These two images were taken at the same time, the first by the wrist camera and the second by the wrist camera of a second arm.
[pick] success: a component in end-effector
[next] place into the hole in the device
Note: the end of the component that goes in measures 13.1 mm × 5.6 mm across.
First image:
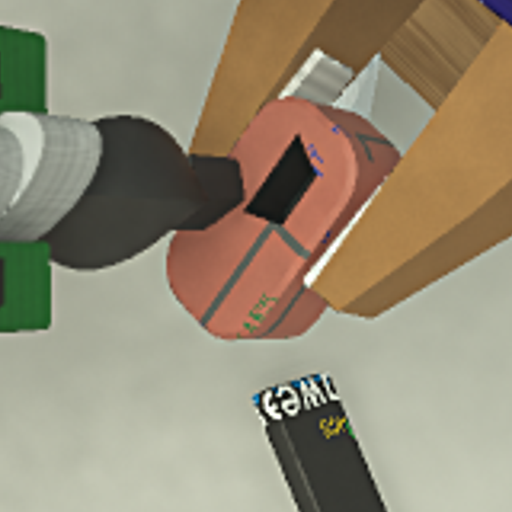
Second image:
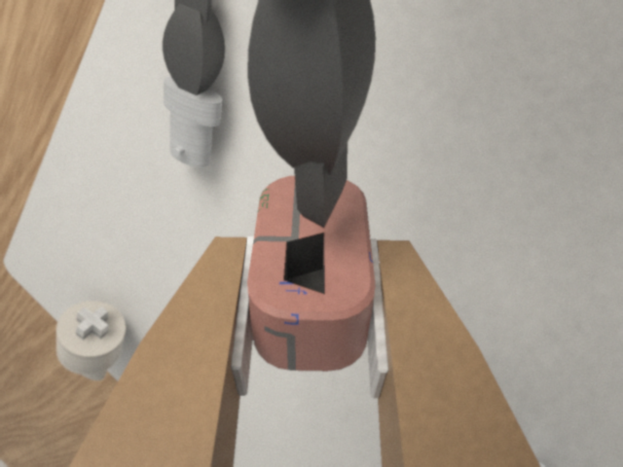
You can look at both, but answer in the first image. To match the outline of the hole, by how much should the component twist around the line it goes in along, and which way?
Anticlockwise, 18.5°.
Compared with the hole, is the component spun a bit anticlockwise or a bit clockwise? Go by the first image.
clockwise
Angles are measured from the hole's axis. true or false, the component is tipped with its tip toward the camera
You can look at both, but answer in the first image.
false
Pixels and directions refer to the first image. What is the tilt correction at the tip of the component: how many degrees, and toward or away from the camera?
2.3° toward the camera
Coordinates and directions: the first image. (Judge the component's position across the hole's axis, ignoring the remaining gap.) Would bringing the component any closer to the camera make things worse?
No
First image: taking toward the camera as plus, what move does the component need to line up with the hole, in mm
+5.2 mm
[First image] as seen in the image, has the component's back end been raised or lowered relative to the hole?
it's been lowered.
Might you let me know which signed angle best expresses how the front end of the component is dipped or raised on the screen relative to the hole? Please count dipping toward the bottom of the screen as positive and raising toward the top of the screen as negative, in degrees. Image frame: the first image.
-2.6°
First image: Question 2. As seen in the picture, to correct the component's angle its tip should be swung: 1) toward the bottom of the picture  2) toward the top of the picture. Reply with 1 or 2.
1
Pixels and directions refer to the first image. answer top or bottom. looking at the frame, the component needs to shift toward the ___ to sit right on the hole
top
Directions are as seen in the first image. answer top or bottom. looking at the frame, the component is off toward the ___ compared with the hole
bottom
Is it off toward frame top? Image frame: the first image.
No
